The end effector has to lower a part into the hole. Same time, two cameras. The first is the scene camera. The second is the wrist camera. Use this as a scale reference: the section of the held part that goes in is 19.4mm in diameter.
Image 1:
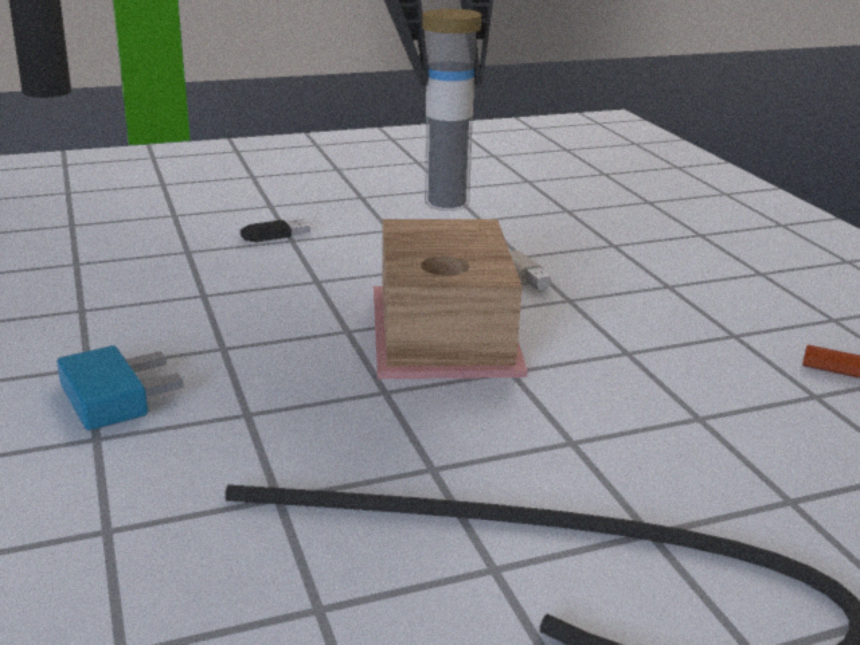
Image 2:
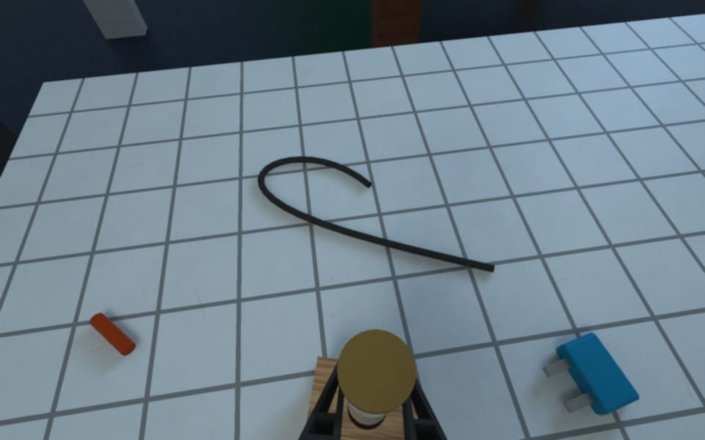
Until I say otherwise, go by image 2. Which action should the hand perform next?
It's lined up and straight, so push it straight in.
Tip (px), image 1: (447, 204)
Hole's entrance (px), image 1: (445, 265)
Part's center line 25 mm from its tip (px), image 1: (448, 148)
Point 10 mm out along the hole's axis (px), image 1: (445, 245)
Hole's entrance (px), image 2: (367, 407)
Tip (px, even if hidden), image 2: (368, 401)
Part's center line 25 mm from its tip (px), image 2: (369, 394)
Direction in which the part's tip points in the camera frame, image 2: [0.00, 0.53, 0.85]
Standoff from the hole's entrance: 0.0289 m
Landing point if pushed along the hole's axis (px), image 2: (367, 408)
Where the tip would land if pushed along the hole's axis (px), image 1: (444, 265)
